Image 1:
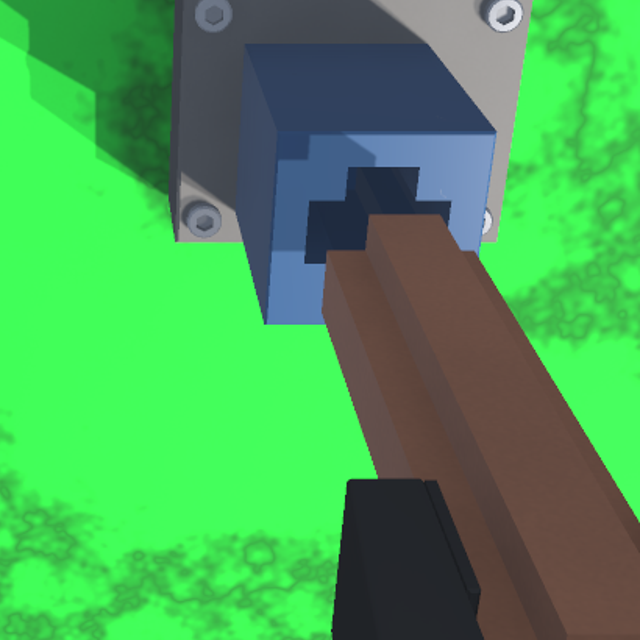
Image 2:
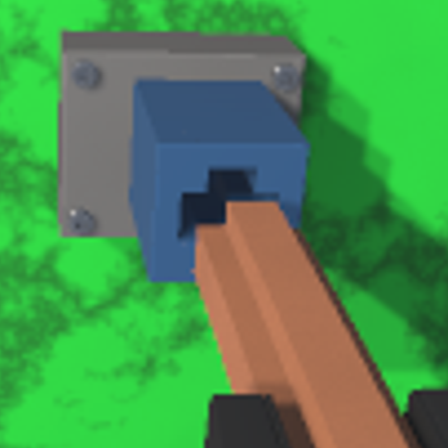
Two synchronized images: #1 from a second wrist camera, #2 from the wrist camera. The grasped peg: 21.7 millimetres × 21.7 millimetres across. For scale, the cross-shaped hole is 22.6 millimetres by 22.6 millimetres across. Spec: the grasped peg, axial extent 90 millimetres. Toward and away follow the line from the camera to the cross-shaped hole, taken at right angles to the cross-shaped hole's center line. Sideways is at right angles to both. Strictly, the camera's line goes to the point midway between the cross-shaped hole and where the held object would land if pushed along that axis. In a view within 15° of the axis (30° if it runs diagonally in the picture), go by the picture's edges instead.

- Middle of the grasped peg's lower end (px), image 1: (396, 281)
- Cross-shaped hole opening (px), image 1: (377, 232)
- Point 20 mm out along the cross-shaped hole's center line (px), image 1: (403, 288)
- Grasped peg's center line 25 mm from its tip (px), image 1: (436, 365)
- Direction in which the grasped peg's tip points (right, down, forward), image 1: [0.00, -0.44, 0.90]
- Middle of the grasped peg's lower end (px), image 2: (246, 250)
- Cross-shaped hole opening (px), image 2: (229, 216)
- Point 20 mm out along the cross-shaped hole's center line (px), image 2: (247, 256)
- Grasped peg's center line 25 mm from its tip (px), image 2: (273, 310)
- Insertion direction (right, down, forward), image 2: [0.00, -0.44, 0.90]
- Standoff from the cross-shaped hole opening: 17.4 mm
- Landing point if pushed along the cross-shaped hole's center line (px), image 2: (230, 215)
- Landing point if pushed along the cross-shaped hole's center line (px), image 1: (374, 233)
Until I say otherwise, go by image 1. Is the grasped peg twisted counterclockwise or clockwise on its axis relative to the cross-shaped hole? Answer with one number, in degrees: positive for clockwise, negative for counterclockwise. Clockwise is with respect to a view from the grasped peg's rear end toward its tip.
0
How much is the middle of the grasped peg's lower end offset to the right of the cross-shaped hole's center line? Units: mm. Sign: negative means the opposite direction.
-0.4
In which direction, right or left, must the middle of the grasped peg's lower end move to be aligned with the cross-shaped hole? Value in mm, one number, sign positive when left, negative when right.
-0.4
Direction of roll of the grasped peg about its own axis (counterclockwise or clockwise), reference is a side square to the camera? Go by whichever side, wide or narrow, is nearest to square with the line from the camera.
Clockwise
